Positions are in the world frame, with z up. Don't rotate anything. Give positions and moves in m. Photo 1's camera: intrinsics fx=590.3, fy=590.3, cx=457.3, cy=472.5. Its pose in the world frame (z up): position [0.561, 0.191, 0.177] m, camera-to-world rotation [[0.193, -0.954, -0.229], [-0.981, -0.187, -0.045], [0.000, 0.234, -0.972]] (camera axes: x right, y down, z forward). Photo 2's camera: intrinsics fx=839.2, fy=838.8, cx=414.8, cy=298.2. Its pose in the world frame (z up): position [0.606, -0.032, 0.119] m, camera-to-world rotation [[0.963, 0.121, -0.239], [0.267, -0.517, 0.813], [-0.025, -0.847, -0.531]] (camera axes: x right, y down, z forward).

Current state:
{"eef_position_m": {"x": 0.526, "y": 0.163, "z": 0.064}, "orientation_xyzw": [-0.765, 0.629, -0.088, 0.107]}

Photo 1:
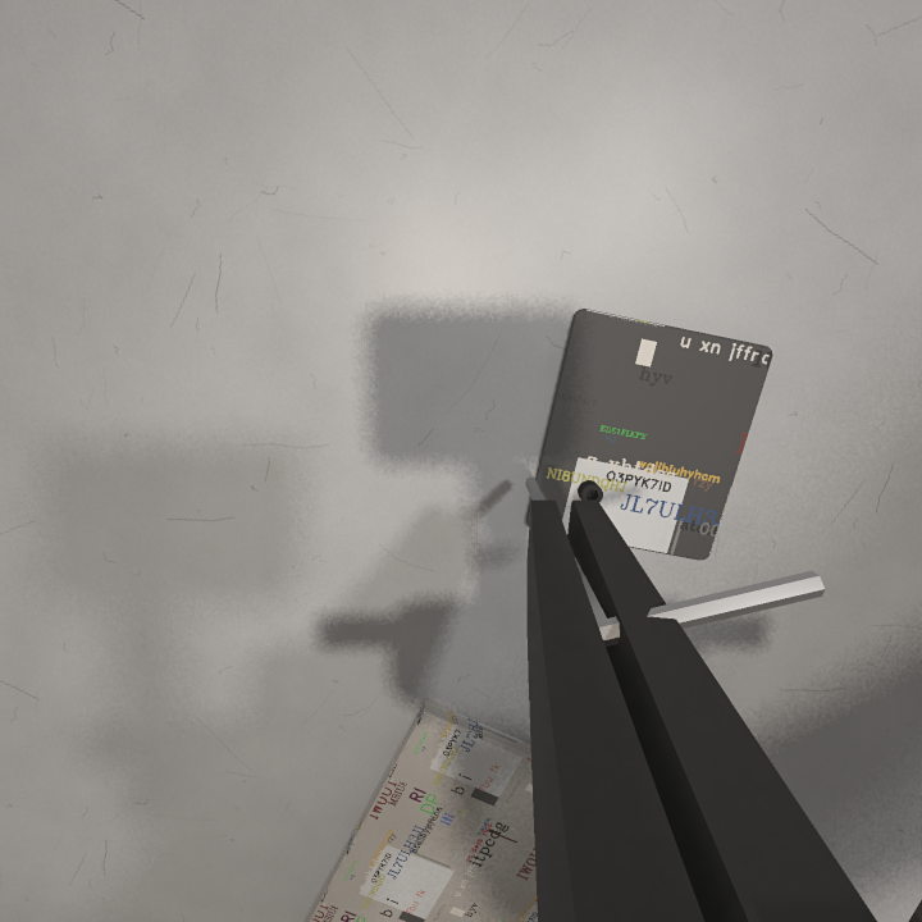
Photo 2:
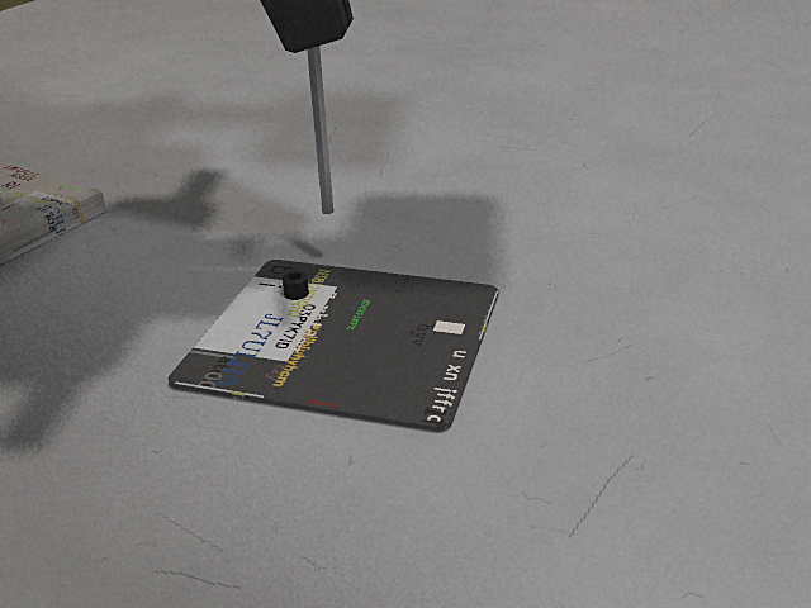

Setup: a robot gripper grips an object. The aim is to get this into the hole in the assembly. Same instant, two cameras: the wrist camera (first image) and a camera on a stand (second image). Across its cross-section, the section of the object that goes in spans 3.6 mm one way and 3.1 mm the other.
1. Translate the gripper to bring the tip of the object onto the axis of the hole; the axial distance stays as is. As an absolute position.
{"x": 0.523, "y": 0.143, "z": 0.064}

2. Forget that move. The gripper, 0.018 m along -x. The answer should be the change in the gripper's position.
{"x": -0.018, "y": 0.000, "z": 0.000}
